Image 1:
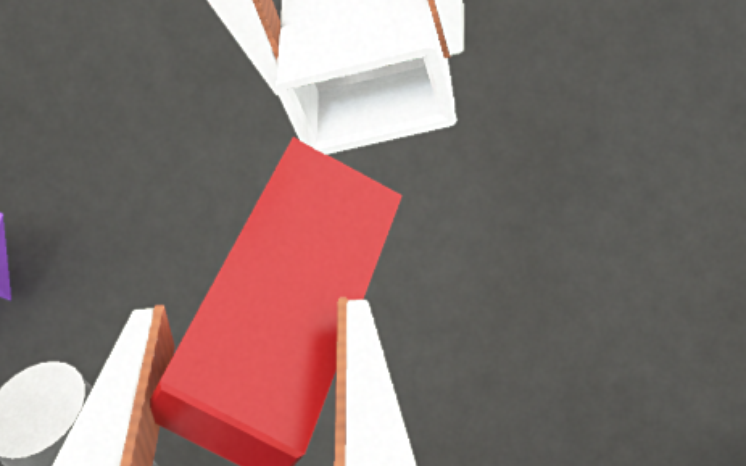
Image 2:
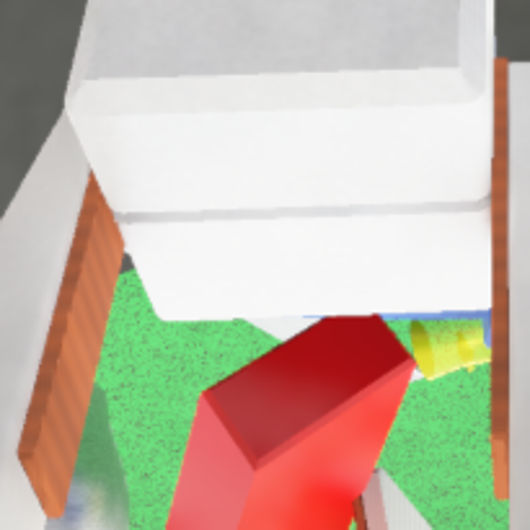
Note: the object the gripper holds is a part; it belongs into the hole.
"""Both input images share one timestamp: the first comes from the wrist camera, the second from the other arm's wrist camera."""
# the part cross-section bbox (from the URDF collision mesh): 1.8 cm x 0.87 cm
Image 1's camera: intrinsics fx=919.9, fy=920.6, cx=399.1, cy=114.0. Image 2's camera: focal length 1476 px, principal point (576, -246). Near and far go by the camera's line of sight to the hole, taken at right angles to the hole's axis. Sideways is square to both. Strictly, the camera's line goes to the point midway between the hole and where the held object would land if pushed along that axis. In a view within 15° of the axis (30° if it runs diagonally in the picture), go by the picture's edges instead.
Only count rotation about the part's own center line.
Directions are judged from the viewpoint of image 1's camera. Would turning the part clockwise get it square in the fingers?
No

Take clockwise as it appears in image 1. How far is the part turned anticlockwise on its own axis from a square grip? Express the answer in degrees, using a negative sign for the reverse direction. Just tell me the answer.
-26.8

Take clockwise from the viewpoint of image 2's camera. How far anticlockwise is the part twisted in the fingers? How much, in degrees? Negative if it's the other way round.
26.8

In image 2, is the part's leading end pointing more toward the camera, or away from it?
Toward

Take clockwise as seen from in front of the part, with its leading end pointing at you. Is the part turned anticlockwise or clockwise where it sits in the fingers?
Anticlockwise
